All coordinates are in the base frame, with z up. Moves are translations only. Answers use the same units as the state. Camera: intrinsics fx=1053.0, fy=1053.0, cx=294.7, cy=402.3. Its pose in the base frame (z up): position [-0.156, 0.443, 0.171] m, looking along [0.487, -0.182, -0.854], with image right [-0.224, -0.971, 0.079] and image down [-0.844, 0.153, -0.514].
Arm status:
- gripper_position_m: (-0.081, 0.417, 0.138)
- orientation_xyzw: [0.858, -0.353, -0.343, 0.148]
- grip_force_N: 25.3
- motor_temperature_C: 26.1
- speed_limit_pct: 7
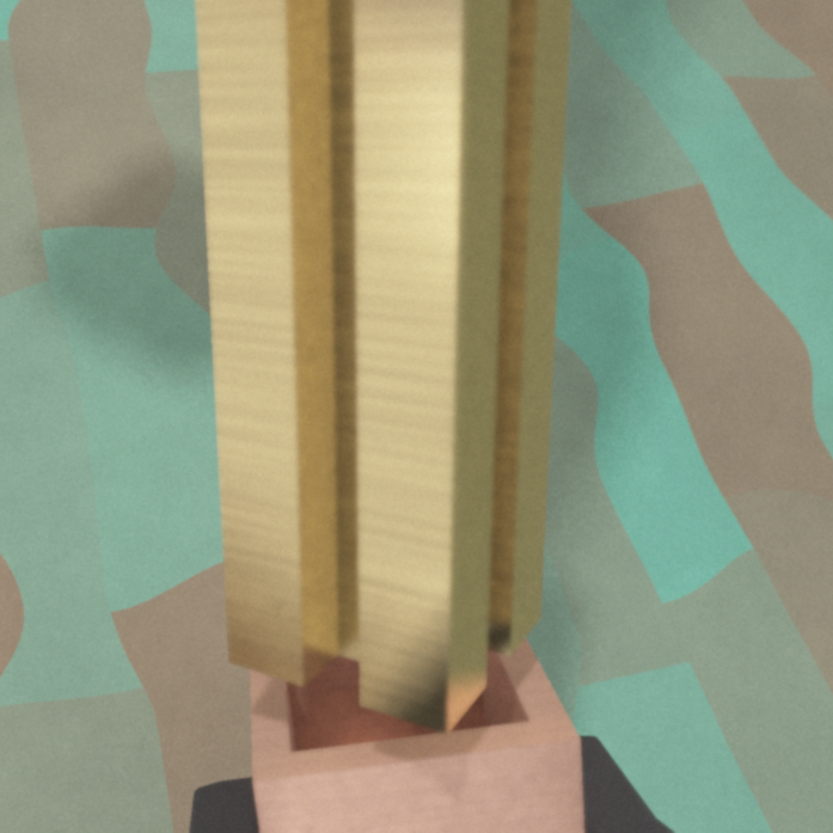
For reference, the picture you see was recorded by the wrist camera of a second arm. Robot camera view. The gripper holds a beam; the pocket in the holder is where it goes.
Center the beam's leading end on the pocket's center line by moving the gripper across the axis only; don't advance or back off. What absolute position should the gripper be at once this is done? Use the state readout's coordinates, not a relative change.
(-0.077, 0.416, 0.134)
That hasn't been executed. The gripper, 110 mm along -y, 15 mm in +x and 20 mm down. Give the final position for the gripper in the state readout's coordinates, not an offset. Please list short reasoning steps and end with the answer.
Now at (-0.081, 0.417, 0.138)
Move by (0.015, -0.110, -0.020)
x: -0.081 + 0.015 = -0.066
y: 0.417 - 0.110 = 0.307
z: 0.138 - 0.020 = 0.118
Final answer: (-0.066, 0.307, 0.118)
